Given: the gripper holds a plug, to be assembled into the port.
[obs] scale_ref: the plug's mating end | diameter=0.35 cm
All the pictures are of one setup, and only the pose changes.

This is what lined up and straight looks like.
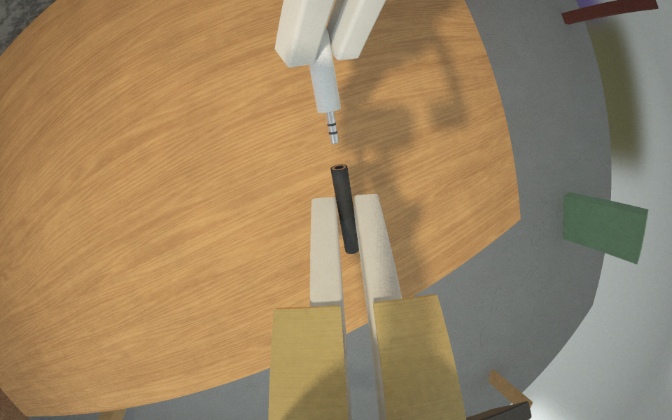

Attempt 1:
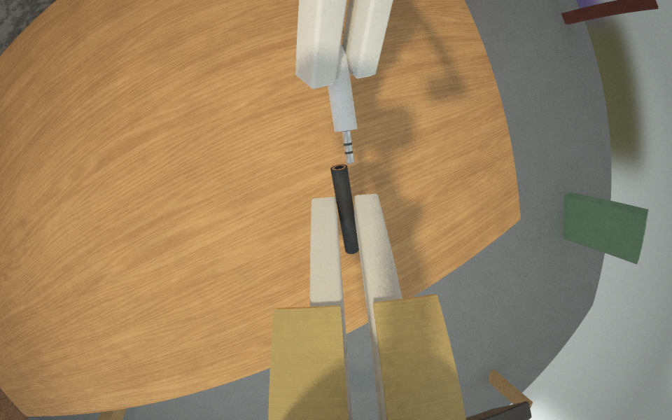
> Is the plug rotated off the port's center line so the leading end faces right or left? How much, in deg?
Left, 1°
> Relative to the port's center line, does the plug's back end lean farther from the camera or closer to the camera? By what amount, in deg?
Farther, 11°
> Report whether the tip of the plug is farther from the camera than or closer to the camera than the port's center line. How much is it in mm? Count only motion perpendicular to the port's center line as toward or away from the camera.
Closer, 2 mm
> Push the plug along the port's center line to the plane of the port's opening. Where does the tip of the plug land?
(350, 167)

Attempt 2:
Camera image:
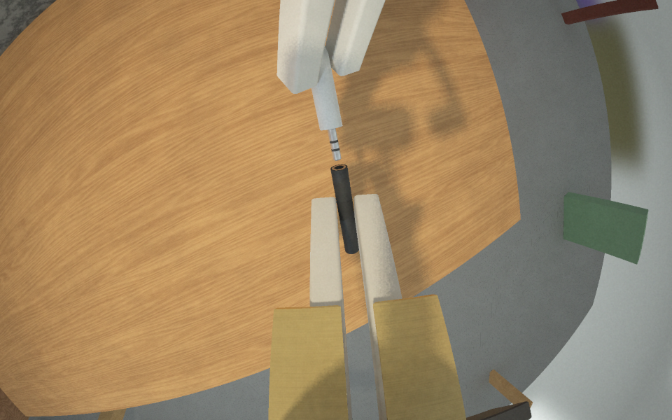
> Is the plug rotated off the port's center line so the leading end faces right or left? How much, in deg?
Right, 2°
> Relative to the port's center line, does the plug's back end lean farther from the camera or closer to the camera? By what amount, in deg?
Farther, 6°
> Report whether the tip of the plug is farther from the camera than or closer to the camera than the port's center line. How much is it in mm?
0 mm
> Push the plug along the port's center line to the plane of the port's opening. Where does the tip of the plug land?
(338, 167)

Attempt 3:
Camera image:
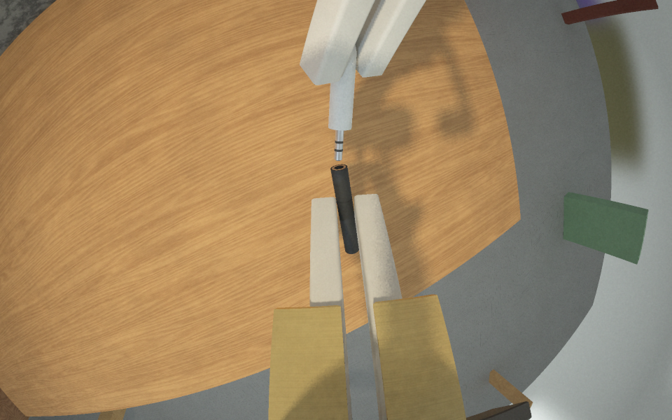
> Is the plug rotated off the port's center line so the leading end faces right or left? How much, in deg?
Left, 12°
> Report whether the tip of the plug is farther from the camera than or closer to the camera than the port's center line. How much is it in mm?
0 mm
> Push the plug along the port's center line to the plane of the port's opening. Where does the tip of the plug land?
(339, 167)

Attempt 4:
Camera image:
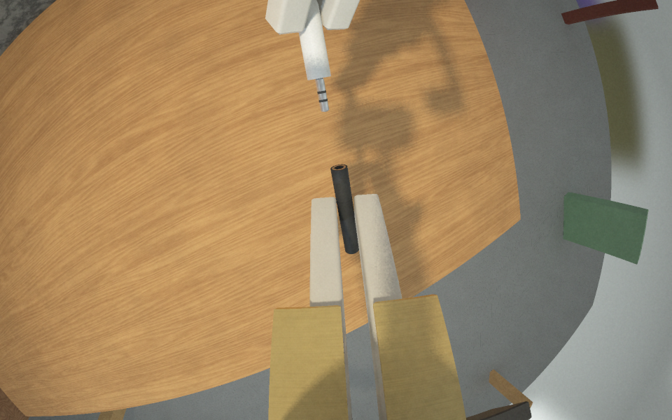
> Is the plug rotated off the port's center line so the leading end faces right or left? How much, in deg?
0°
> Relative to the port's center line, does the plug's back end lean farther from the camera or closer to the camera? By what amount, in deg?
0°
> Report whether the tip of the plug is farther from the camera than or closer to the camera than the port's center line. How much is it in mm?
Farther, 2 mm
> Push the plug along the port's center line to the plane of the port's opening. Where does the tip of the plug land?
(334, 166)
